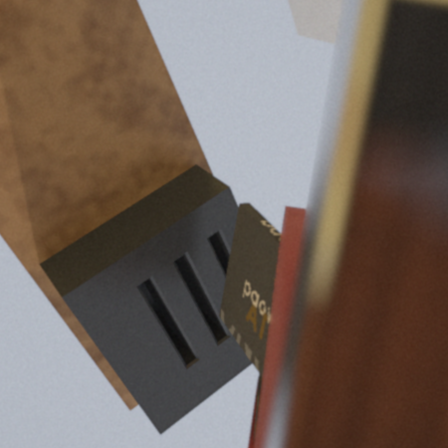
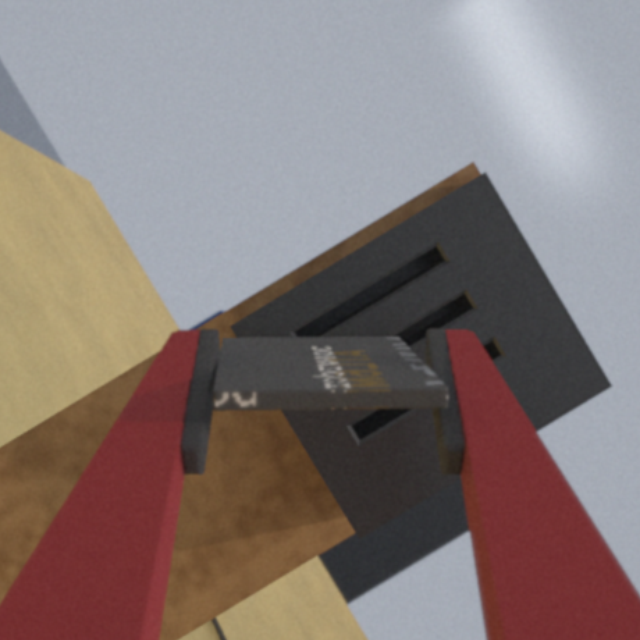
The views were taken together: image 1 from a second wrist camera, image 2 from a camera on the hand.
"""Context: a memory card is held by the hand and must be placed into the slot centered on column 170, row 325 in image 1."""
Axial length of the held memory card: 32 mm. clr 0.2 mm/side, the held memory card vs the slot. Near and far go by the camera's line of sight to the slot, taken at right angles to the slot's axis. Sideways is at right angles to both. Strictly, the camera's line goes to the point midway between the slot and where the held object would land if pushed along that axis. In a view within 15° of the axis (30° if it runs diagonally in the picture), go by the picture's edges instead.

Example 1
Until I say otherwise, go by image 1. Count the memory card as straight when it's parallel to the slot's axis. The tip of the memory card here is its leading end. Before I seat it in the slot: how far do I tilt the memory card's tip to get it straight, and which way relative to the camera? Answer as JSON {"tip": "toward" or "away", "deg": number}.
{"tip": "toward", "deg": 2.2}

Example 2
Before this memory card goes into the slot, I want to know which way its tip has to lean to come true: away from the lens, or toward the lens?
Toward the lens

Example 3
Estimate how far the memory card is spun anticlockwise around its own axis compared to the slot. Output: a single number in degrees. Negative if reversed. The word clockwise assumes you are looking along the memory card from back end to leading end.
-31.1

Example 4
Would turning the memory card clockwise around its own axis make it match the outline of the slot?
no

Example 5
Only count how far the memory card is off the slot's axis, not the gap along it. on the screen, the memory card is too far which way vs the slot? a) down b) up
b

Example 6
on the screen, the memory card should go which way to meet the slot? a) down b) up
a

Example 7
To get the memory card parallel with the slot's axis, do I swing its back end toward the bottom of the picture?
no

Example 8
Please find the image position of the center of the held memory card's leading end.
(233, 260)

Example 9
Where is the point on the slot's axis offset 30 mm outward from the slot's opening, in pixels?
(249, 415)

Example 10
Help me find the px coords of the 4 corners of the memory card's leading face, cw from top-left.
(238, 202), (249, 202), (228, 314), (218, 315)

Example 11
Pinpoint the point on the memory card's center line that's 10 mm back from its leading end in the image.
(256, 288)

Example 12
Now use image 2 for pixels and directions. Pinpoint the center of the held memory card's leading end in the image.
(311, 344)

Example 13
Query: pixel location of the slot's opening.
(426, 390)

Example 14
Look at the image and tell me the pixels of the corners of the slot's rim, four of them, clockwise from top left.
(350, 426), (493, 340), (502, 355), (359, 441)

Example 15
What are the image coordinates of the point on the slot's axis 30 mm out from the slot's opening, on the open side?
(462, 421)

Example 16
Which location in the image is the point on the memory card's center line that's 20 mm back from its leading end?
(322, 375)

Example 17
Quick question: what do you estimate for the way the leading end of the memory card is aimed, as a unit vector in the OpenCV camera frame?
[-0.08, -0.15, 0.99]

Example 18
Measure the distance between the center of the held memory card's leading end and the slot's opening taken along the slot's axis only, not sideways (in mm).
8

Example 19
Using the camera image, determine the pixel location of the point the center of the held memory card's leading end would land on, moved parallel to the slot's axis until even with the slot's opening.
(310, 341)

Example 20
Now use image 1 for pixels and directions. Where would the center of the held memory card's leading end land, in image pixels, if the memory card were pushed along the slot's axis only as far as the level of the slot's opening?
(212, 243)
